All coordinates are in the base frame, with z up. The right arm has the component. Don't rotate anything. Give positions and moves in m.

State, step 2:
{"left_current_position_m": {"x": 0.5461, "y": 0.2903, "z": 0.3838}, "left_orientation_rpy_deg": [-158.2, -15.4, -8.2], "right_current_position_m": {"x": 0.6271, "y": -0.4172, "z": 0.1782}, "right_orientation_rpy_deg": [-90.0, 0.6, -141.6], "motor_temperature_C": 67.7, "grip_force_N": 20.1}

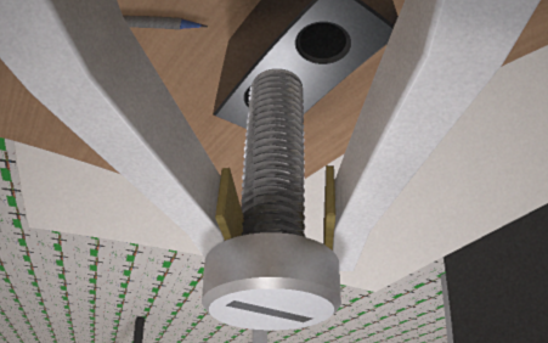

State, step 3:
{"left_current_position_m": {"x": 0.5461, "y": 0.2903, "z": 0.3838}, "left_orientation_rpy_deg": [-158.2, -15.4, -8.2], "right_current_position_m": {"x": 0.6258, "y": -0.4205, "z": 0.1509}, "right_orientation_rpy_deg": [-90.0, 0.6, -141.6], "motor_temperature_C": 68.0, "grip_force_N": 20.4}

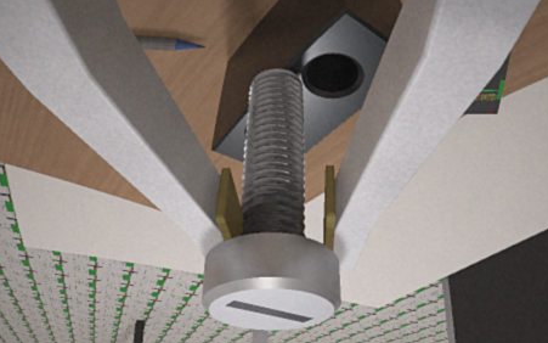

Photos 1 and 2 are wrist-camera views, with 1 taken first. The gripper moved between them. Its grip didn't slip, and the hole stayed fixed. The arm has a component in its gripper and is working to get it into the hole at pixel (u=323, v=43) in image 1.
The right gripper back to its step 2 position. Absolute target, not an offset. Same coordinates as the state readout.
{"x": 0.6271, "y": -0.4172, "z": 0.1782}

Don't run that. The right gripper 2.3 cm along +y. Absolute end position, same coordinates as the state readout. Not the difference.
{"x": 0.6258, "y": -0.3975, "z": 0.1509}
